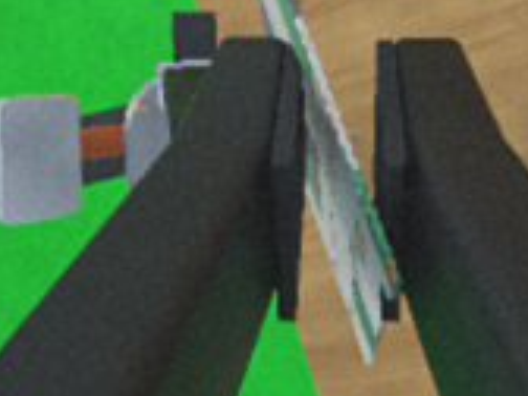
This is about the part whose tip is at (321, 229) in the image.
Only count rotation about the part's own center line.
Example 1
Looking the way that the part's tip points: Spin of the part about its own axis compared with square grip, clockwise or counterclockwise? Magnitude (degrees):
counterclockwise, 20°

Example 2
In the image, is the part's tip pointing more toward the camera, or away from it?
away

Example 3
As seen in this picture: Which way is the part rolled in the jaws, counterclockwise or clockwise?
counterclockwise

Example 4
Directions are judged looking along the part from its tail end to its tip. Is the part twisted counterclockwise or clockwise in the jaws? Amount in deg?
counterclockwise, 20°

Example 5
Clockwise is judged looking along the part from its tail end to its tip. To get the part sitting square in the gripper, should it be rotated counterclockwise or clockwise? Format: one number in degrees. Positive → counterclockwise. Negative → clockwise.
-20
